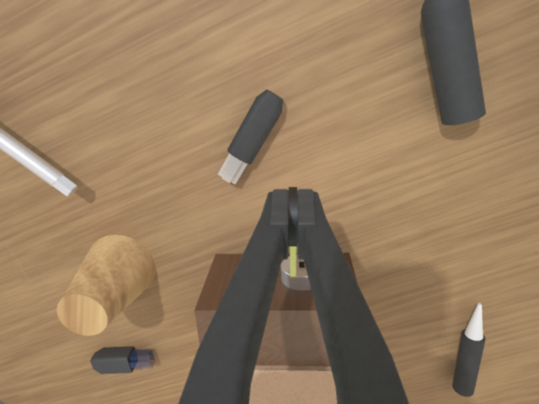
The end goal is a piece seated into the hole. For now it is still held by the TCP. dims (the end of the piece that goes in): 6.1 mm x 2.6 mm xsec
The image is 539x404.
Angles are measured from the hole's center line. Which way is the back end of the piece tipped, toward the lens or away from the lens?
Toward the lens
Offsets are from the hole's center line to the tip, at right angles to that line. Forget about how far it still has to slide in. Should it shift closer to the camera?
No
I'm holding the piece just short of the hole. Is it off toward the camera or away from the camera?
It's off toward the camera.
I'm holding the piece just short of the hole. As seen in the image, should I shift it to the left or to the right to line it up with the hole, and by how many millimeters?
To the right, 4.6 mm
